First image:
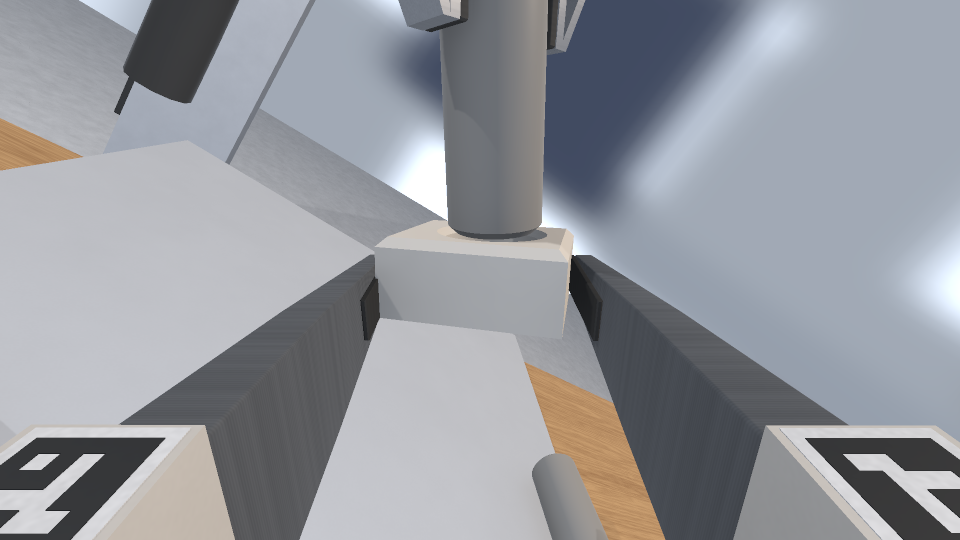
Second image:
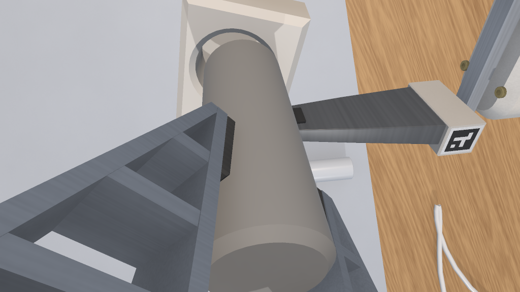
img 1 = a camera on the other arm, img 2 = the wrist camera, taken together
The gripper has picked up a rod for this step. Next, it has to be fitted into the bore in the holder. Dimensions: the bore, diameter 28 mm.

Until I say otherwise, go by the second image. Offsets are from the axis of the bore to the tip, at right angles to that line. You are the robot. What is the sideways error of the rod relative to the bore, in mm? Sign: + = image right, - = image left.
+2.8 mm
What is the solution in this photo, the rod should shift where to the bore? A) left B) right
A
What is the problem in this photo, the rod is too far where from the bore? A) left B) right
B
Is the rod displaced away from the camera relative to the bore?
No
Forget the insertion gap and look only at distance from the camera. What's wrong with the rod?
Too close to the camera.
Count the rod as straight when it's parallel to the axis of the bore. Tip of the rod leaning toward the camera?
Yes
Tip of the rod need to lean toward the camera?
No
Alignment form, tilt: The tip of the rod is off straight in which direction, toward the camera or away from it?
The tip is off straight by 2° toward the camera.
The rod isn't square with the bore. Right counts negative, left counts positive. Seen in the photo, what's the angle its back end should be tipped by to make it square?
6°
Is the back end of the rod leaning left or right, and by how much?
Right, 6°
